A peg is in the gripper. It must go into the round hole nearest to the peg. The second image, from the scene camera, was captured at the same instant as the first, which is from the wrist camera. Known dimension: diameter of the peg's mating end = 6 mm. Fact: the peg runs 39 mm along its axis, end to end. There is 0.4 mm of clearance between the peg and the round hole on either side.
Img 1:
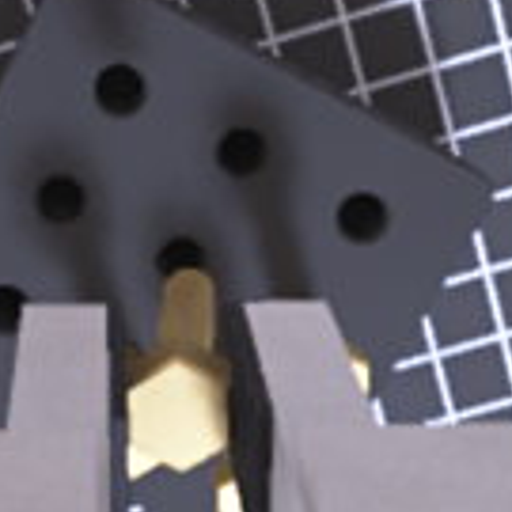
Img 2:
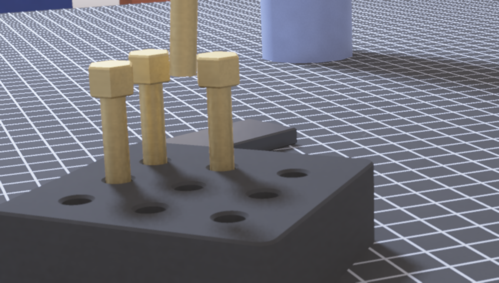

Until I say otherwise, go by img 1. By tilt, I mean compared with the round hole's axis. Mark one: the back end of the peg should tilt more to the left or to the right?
right
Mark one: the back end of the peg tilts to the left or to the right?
left
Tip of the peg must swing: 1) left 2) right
1
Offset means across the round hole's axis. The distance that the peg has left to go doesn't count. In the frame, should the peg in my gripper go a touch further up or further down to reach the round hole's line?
down
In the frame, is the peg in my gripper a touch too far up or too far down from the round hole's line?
up
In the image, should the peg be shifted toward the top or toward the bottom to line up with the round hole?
Toward the bottom
